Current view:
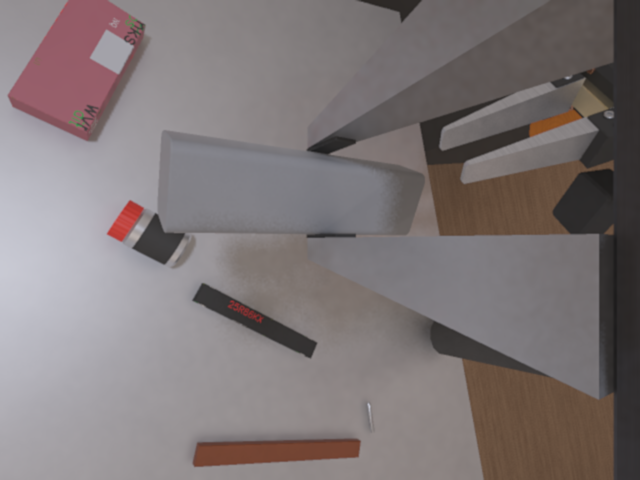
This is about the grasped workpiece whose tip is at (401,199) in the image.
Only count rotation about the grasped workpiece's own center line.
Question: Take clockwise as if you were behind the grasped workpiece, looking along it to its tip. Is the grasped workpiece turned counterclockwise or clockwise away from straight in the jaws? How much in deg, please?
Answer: clockwise, 24°
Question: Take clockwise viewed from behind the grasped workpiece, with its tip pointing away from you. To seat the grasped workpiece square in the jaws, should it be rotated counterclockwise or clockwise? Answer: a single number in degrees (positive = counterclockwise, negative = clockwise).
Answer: 24
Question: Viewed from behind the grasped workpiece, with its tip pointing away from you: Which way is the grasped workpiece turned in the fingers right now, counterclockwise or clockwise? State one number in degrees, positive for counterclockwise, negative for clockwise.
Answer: -24
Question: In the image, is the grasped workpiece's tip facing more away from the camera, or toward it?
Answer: away
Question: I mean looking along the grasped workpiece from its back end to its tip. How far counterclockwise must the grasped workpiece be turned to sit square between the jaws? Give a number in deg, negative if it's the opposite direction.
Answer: 24
